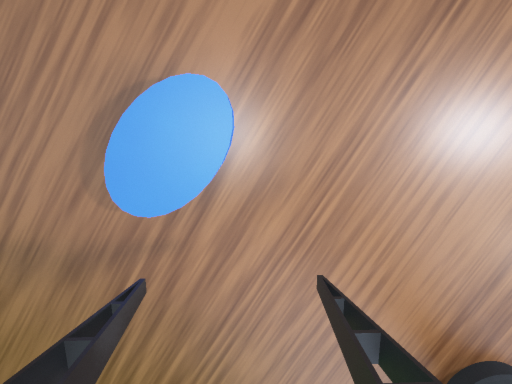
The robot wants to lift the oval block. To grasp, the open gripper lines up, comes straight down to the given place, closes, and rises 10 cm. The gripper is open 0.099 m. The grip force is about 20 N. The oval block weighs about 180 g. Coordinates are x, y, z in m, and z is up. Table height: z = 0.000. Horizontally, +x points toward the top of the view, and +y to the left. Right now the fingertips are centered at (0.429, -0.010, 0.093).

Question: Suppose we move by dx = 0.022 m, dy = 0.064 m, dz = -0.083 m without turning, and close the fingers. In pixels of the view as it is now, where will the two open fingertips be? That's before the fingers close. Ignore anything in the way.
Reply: (99, 210) and (218, 209)

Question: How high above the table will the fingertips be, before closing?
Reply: 0.010 m

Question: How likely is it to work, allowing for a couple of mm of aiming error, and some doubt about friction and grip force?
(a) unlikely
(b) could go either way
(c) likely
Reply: a

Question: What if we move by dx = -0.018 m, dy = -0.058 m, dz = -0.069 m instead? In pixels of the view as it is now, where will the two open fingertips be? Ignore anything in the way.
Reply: (246, 261) and (365, 259)

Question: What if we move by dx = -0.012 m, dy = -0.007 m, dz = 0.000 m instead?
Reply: (160, 304) and (328, 300)

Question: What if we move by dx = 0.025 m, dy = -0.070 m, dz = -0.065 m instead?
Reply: (261, 212) and (387, 210)

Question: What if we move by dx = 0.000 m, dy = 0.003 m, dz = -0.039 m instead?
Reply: (160, 257) and (300, 254)

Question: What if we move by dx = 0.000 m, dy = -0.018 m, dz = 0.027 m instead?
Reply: (164, 313) and (365, 308)

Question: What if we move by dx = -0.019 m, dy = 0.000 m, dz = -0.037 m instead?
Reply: (165, 283) and (303, 281)

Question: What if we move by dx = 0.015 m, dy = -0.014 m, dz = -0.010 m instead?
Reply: (173, 253) and (336, 249)

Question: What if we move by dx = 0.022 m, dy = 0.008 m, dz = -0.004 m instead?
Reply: (130, 247) and (302, 244)
